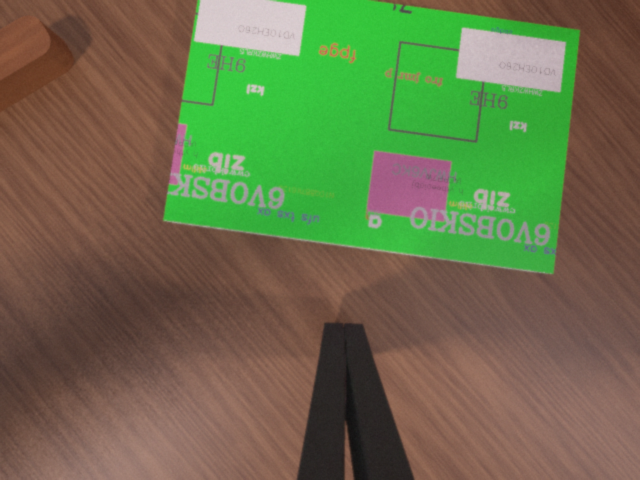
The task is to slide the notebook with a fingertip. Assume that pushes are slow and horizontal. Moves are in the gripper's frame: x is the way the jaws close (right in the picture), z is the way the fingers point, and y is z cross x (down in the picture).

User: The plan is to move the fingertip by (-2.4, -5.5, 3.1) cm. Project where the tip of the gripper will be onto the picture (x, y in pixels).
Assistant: (290, 185)

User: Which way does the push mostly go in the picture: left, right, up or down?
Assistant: up

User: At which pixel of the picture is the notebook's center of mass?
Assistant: (372, 130)

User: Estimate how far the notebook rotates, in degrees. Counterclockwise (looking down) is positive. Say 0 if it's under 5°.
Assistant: -17
